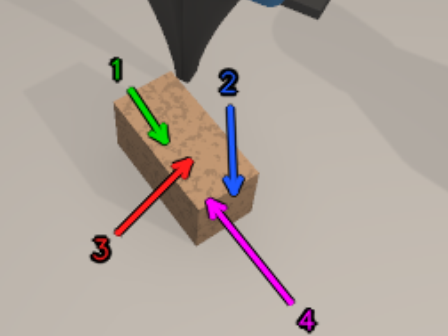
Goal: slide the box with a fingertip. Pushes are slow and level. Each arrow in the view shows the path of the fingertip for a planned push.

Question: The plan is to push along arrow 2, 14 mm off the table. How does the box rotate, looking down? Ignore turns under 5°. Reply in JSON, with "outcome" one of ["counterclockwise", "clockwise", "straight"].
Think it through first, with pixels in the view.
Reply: The push goes from [230, 107] to [234, 192].
In the view, it goes mostly down.
The center of mass is at [183, 157].
The push's line passes right of the center of mass.
Pushing down, right of the center of mass, turns it clockwise.
Answer: {"outcome": "clockwise"}
